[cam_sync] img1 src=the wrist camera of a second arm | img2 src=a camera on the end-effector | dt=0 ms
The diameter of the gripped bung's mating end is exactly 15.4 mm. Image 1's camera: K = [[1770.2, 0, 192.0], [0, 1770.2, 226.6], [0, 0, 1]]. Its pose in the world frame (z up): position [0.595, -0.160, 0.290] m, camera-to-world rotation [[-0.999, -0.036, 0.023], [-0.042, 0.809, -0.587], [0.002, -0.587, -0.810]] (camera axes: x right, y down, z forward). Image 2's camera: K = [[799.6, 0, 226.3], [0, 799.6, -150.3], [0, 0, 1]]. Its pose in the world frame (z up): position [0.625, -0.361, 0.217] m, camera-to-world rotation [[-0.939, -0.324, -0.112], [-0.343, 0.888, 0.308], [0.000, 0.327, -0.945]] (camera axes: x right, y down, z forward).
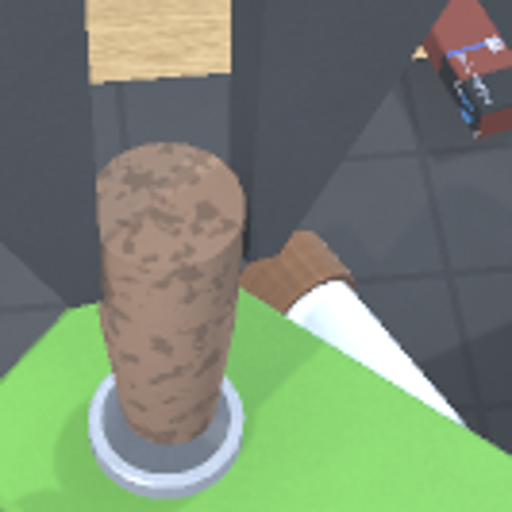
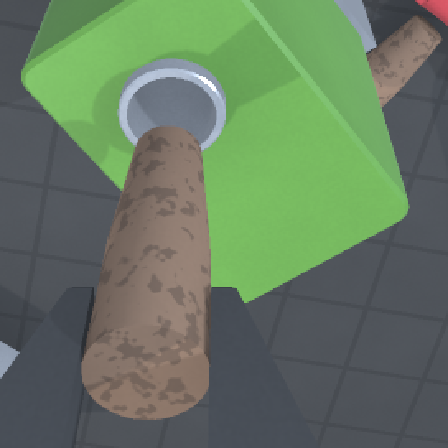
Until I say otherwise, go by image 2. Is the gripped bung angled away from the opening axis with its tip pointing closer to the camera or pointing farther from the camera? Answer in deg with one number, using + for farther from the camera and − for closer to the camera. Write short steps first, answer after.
If it were straight, the gripped bung would be seen about 40° from end-on
It's seen about 40° from end-on
Its back end leans 40 - 40 = 0°
Answer: 0

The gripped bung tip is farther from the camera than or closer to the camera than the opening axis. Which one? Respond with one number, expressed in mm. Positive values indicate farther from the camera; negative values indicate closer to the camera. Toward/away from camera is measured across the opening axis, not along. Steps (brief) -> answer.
Image 2: tip at (168, 153), opening at (171, 115)
Image 1: tip at (169, 403), opening at (165, 416)
Let g be the gap along the axis, d the offset away from image 2's camera, and s the offset to the right in image 2
s ≈ 0.1 mm
In image 2 it looks 6.2 mm out along the axis: 0.61 g + 0.79 d = 6.2
In image 1 it looks 1.6 mm out along the axis: 0.5 g - 0.85 d + 0.15 s = 1.6
Solving: g = 7.1 mm, d = 2.3 mm
Answer: 2.3

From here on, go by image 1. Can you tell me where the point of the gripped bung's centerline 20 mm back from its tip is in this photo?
(167, 312)

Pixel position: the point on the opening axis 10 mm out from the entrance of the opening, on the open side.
(165, 375)

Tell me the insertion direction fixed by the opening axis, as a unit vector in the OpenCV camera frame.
[0.00, 0.59, 0.81]

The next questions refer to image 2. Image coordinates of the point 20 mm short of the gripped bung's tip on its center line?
(158, 245)

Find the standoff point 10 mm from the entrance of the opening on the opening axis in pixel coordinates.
(167, 153)

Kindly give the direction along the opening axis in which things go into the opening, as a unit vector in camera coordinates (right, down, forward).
[0.00, -0.33, 0.94]

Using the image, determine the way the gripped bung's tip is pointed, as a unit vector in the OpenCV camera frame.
[0.00, -0.33, 0.94]

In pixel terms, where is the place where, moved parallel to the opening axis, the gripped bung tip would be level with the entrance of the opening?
(170, 126)

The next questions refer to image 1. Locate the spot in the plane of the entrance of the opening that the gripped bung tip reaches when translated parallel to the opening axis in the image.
(169, 432)
